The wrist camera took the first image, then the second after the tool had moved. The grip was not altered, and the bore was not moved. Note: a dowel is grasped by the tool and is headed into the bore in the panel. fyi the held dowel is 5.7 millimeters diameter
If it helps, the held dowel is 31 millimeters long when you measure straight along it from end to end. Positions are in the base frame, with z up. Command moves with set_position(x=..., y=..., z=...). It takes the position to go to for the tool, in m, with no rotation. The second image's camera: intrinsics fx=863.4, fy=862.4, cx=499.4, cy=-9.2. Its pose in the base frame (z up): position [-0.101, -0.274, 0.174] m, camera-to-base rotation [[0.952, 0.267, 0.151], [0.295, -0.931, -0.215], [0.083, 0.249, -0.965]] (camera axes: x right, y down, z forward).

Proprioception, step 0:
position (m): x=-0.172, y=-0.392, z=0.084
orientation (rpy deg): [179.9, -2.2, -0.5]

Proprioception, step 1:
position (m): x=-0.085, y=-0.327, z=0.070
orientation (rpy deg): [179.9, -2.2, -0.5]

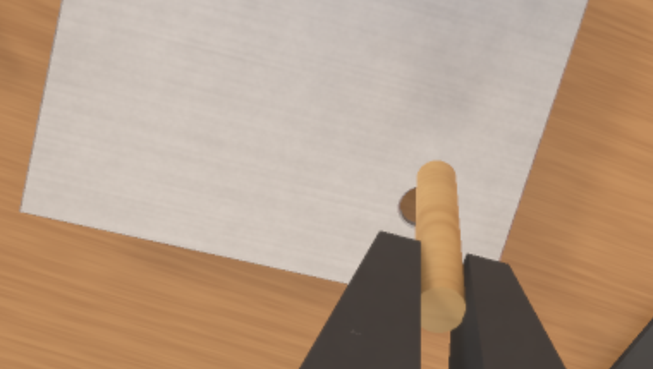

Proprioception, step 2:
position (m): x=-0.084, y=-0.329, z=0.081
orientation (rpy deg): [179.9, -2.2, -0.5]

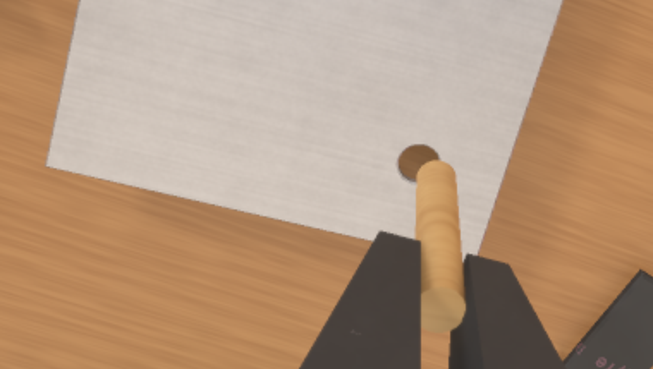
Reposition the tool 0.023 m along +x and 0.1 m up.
set_position(x=-0.061, y=-0.329, z=0.181)
